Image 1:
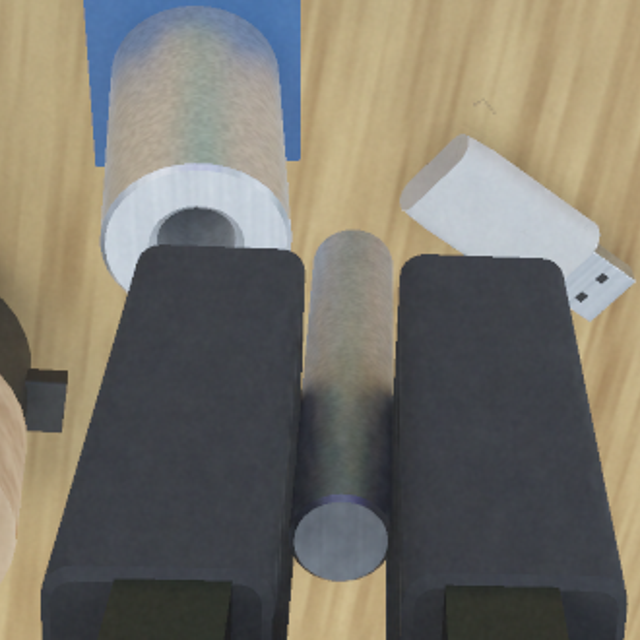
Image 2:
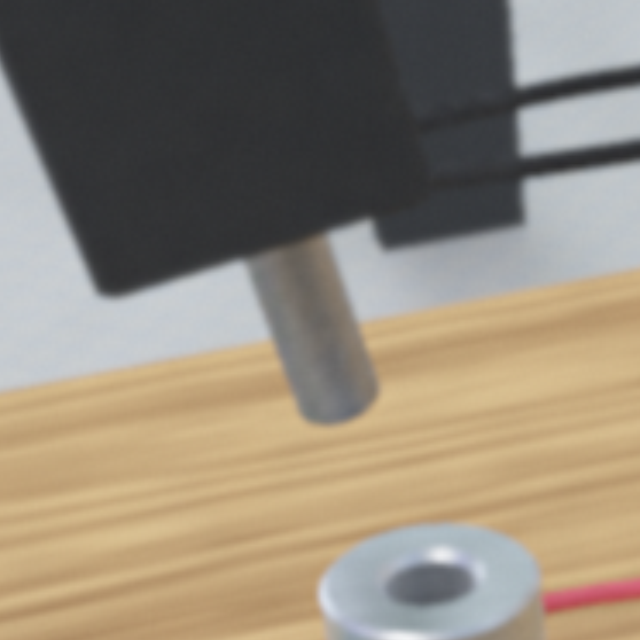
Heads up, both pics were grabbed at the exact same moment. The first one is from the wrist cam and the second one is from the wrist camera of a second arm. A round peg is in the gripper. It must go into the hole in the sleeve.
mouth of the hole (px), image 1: [196, 244]
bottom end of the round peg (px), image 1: [353, 263]
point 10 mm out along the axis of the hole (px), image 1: [197, 323]
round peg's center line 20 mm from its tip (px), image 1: [347, 398]
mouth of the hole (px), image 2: [429, 577]
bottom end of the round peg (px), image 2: [340, 402]
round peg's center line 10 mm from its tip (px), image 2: [298, 285]
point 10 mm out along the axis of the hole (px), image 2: [416, 448]
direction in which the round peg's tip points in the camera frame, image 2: [0.24, 0.74, 0.63]
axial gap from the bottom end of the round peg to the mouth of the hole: 8 mm
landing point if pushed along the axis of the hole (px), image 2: [352, 503]
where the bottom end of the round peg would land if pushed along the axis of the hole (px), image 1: [345, 201]
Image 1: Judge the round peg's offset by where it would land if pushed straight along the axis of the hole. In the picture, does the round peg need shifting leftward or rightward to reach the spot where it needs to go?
It needs shifting leftward.
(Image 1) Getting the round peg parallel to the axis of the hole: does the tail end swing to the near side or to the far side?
far side
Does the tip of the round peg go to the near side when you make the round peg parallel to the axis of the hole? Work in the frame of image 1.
yes
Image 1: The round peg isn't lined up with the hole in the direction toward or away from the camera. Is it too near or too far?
Too near
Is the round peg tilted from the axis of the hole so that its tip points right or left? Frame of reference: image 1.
right
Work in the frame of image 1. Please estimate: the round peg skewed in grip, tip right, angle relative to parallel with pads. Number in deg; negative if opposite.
0
